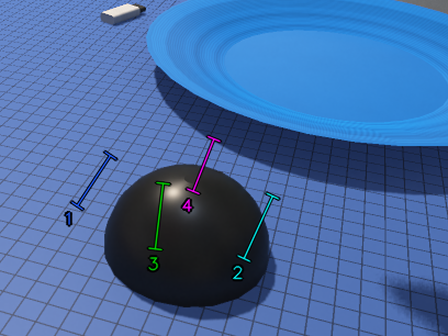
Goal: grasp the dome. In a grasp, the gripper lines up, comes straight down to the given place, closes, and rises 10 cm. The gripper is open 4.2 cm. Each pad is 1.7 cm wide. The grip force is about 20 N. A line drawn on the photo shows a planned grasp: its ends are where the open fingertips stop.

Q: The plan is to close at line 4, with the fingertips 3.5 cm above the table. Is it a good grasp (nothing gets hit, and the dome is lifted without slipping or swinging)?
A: No.
